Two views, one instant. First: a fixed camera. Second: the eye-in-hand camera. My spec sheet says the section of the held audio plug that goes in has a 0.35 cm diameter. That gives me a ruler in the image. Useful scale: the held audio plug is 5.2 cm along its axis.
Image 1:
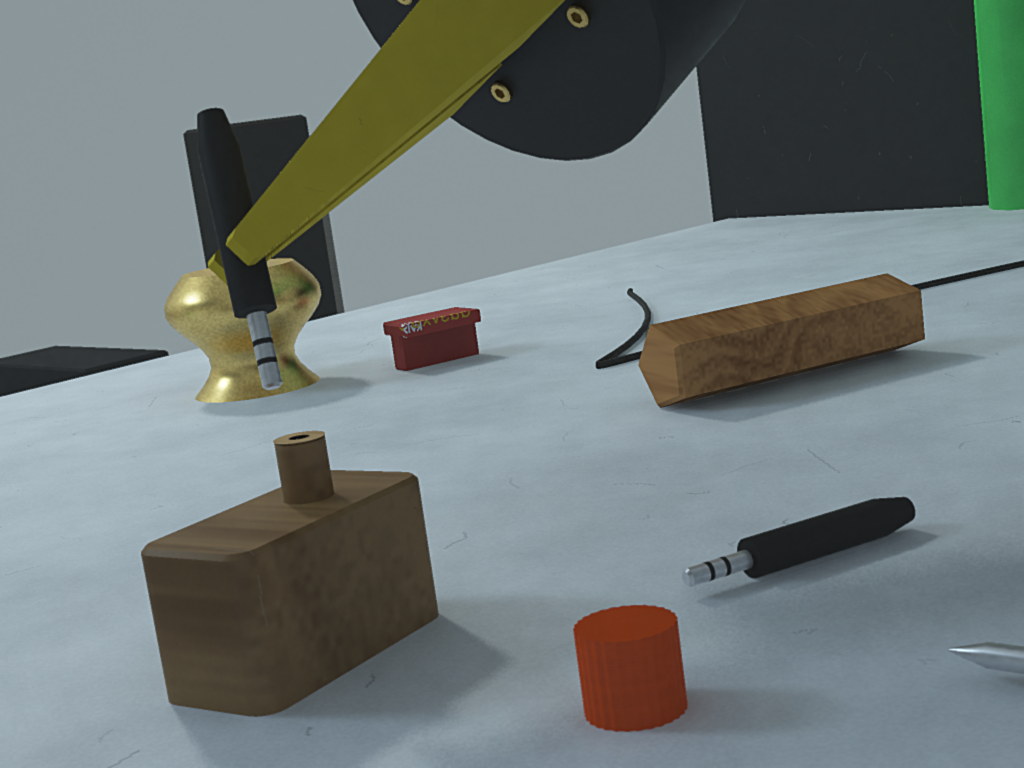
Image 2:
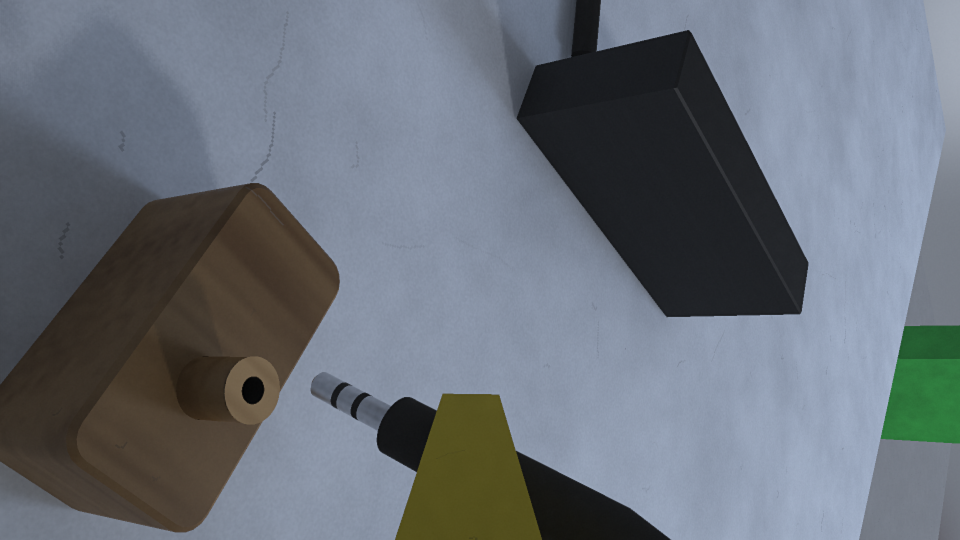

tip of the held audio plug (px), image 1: x=273, y=387
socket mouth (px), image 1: x=299, y=437
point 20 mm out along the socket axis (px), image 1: x=280, y=325
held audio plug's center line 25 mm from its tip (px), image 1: x=242, y=252
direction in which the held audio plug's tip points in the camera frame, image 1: [0.24, 0.96, -0.17]
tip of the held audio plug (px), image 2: x=317, y=382
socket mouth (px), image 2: x=252, y=390
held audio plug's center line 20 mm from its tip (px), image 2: x=435, y=445
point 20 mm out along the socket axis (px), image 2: x=358, y=395
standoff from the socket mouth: 10 mm
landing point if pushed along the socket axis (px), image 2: x=270, y=381
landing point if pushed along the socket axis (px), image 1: x=282, y=441
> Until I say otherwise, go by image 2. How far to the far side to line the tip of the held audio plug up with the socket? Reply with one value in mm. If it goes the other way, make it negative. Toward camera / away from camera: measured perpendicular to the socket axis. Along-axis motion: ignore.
-3
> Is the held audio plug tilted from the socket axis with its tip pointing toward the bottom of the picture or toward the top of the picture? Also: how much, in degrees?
up, 20°
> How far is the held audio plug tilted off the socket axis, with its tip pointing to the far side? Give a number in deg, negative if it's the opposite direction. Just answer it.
-7
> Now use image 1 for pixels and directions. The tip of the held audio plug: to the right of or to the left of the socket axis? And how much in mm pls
left, 3 mm
